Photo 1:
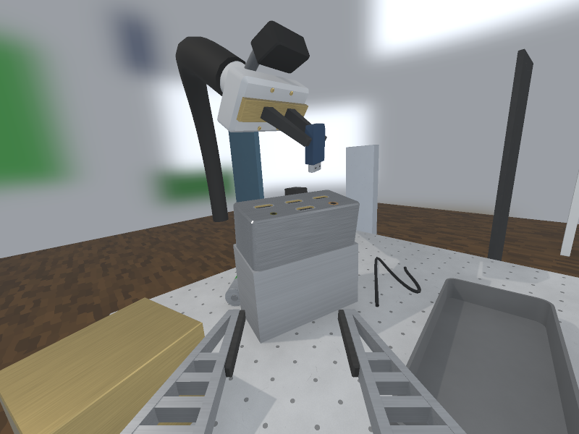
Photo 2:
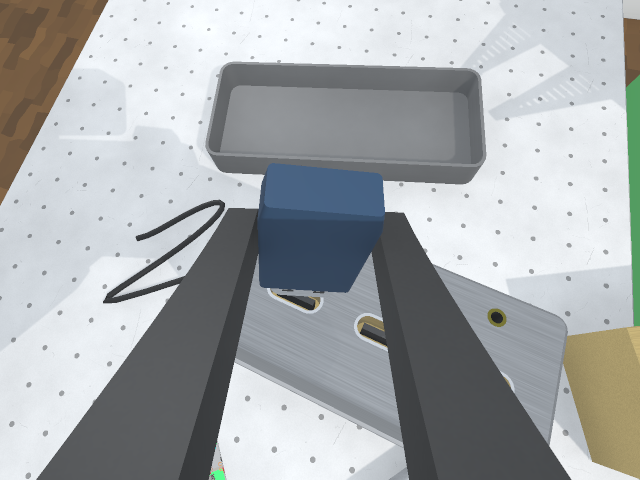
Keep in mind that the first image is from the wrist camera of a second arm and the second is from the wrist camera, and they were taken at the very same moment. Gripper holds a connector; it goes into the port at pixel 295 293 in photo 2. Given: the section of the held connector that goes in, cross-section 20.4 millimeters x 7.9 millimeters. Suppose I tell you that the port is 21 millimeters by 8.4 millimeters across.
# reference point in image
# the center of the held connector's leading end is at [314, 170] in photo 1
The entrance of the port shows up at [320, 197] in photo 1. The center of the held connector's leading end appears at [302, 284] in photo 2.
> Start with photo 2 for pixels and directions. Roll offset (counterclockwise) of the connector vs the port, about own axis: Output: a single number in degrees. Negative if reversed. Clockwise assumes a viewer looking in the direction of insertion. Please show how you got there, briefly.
Across its tip, its midline runs from [269, 282] to [335, 286]
Matched to the port, that would run from [273, 269] to [332, 298]
So it's rolled about 24° counterclockwise
Final answer: 24

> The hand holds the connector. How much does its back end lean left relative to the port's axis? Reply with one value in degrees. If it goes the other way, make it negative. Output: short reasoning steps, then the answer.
Tip at [302, 284]
30 mm back along its center line: [313, 238]
If it were straight, that would be at [300, 239]
The difference has a component of 13.8 px right
At about 4.24 px/mm, that's 13.8 / 4.24 = 3.3 mm
Its back end leans asin(3.3 / 30) = 6° that way, so its tip points left
Final answer: -6

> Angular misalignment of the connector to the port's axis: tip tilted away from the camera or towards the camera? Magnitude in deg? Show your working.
Tip at [302, 284]
30 mm back along its center line: [313, 238]
If it were straight, that would be at [300, 239]
The difference has a component of 0.1 px away from the camera
At about 3.78 px/mm, that's 0.1 / 3.78 = 0.0 mm
Its back end leans asin(0.0 / 30) = 0° that way
Final answer: 0°

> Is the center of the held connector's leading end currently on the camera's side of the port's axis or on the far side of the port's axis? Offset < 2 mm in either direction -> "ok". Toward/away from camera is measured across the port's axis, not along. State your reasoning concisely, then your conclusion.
Photo 2: tip at [302, 284], port at [295, 293]
Photo 1: tip at [314, 170], port at [320, 197]
Let g be the gap along the axis, d the offset away from photo 2's camera, and s the offset to the right in photo 2
s ≈ 2.8 mm
In photo 2 it looks 2.5 mm out along the axis: 0.33 g + 0.94 d - 0.03 s = 2.5
In photo 1 it looks 30.8 mm out along the axis: 0.96 g - 0.11 d - 0.27 s = 30.8
Solving: g = 31.9 mm, d = -8.5 mm
Final answer: Camera's side

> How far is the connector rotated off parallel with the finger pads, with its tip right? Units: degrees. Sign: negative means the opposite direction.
-6

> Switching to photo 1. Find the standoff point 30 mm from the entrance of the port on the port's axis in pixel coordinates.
[322, 172]

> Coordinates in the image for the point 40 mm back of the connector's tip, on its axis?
[315, 134]

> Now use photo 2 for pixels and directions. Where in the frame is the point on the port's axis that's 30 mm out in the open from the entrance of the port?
[291, 262]

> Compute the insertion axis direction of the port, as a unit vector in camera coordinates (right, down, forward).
[-0.02, 0.46, 0.89]

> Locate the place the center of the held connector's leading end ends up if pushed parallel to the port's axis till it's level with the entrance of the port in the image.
[304, 313]

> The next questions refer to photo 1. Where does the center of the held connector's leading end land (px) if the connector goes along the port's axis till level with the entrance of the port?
[313, 196]
